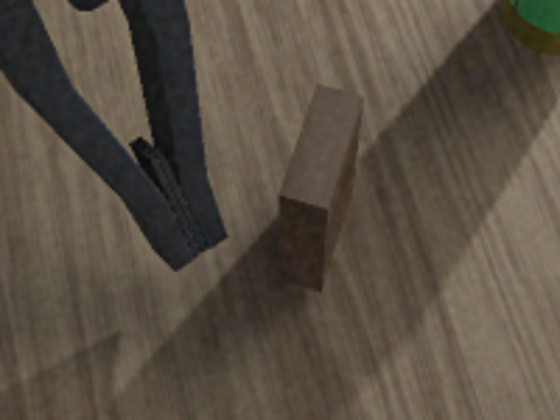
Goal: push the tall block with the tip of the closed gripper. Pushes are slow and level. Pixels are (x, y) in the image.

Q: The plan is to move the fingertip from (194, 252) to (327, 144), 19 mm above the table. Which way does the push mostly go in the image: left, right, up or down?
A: right

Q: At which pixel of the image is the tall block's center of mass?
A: (319, 191)

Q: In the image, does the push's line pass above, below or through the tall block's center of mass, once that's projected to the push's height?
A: Above it

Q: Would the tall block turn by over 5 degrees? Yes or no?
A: Yes
